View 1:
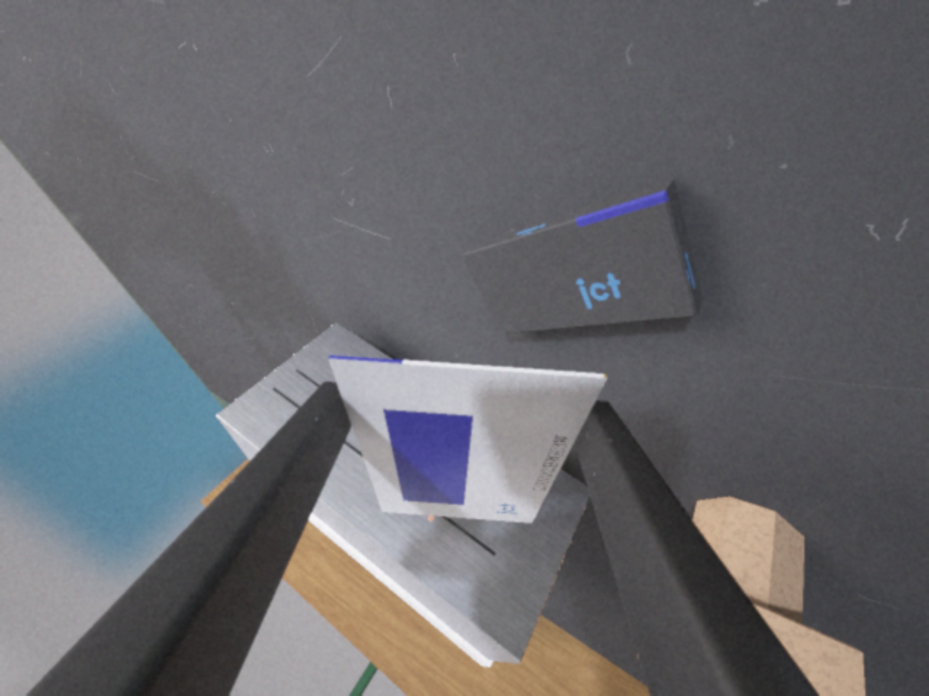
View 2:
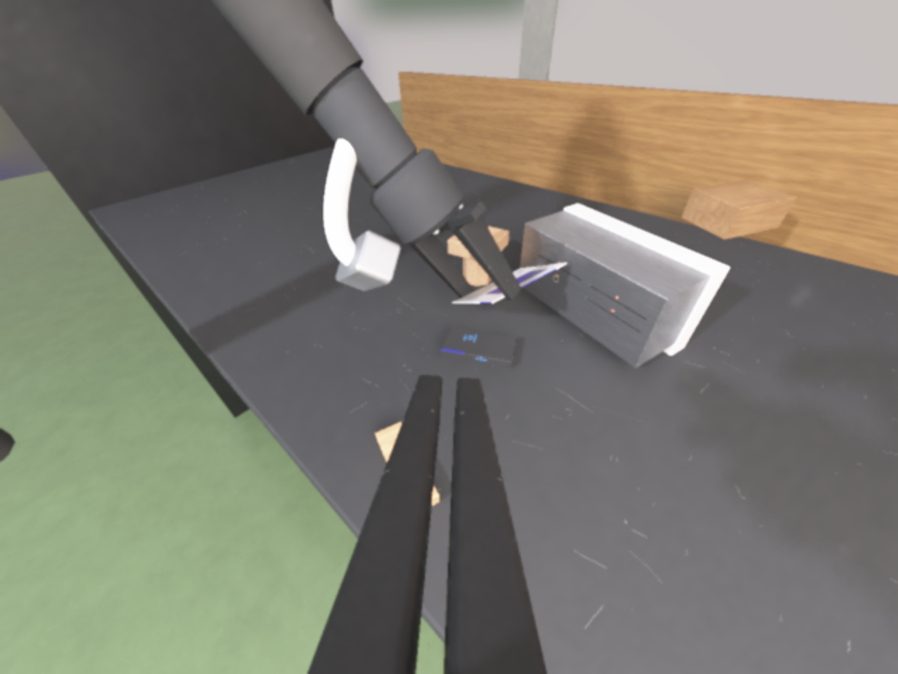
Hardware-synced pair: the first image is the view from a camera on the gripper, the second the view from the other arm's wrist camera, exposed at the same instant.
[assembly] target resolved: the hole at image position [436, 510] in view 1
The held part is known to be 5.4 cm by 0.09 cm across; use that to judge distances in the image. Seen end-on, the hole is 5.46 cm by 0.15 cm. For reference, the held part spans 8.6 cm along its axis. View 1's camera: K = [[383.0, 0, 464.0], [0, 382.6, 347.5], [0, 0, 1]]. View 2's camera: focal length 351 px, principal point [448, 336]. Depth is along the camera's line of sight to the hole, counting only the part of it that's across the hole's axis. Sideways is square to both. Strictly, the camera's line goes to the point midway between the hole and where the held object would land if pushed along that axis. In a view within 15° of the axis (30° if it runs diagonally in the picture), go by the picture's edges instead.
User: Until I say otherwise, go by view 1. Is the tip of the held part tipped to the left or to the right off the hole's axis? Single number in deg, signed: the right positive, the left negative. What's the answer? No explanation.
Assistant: 7
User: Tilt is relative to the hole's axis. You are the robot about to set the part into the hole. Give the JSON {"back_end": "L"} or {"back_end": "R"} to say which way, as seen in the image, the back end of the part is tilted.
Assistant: {"back_end": "L"}
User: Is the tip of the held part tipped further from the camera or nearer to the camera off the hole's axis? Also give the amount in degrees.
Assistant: nearer, 1°
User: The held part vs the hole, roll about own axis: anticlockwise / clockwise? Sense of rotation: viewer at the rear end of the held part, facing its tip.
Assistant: anticlockwise
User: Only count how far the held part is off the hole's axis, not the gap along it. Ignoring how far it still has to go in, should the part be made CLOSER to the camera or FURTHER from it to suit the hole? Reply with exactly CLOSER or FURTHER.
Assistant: FURTHER
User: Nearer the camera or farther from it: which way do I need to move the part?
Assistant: Farther from it.
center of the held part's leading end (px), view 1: [457, 516]
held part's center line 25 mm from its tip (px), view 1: [458, 489]
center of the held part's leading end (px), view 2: [541, 266]
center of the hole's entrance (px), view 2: [558, 266]
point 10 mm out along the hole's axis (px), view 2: [550, 270]
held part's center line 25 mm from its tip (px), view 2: [523, 275]
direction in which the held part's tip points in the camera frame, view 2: [0.78, -0.43, 0.45]
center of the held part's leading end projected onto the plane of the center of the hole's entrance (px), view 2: [552, 262]
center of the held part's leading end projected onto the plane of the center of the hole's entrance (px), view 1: [452, 524]
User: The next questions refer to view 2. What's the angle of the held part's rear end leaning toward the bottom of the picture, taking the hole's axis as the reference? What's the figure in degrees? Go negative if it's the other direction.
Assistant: 4
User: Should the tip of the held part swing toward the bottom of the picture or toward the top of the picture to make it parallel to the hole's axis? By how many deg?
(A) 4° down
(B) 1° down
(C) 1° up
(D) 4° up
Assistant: A
